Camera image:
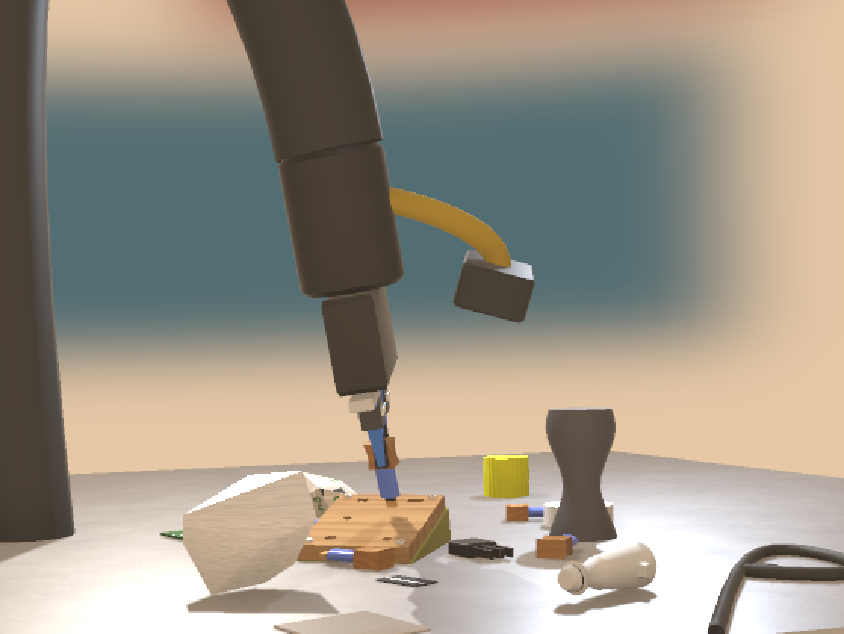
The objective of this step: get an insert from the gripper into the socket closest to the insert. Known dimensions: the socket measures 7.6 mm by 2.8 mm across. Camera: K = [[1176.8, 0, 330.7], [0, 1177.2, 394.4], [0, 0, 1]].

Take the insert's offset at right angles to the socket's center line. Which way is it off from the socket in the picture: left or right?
Left

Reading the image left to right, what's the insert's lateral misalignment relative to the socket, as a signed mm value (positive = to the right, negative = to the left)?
-4.8 mm

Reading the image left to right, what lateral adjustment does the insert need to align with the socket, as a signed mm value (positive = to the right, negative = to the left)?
+4.8 mm

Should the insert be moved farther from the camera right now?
No

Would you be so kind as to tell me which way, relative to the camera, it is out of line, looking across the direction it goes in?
Away from the camera

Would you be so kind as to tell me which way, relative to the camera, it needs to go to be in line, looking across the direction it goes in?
Toward the camera

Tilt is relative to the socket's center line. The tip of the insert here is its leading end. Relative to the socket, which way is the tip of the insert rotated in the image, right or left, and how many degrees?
Right, 5.8 degrees

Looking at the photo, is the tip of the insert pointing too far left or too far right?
It's pointing too far right.
